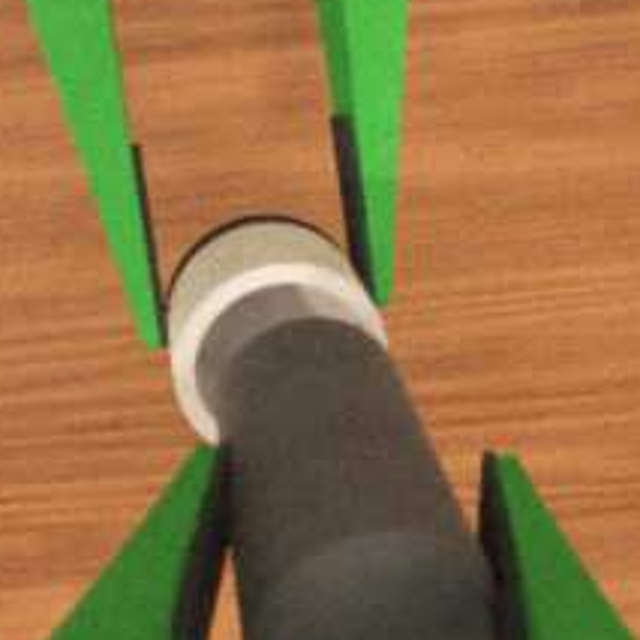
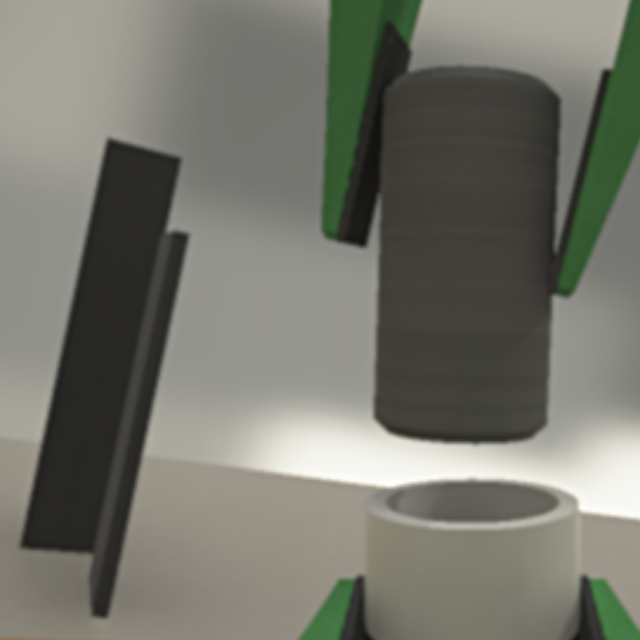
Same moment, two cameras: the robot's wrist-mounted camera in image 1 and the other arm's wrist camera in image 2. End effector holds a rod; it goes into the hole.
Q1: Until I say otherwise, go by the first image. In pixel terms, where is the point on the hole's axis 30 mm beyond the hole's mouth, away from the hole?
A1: [318, 467]
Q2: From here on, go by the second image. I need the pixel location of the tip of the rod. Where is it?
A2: [459, 432]
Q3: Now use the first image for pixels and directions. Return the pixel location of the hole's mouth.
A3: [283, 364]
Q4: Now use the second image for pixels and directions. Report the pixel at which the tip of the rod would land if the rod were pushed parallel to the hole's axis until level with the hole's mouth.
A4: [460, 500]
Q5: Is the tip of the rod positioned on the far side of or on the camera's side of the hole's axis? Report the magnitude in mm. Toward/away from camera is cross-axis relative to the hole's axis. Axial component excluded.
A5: 0 mm
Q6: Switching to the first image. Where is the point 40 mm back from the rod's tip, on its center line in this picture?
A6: [357, 570]
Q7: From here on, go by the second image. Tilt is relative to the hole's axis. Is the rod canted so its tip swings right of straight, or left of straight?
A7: Left
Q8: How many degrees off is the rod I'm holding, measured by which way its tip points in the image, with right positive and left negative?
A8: -2°
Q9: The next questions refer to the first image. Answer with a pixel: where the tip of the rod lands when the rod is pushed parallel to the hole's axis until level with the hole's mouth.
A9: [295, 363]
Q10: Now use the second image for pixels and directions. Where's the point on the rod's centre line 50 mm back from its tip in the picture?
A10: [472, 114]
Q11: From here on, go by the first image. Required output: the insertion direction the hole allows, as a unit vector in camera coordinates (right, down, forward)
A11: [-0.23, -0.26, 0.94]
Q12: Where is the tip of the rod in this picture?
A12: [307, 396]
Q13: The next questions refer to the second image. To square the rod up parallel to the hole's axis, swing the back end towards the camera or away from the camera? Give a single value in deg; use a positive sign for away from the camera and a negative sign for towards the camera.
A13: -1
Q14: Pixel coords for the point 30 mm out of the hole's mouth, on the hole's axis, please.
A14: [472, 311]
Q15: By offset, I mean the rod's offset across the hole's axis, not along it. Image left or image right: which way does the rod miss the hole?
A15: Image left
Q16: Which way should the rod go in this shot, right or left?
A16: It should go right.
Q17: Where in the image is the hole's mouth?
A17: [472, 500]
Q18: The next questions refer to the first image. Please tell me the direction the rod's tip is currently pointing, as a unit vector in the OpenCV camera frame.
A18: [-0.19, -0.28, 0.94]
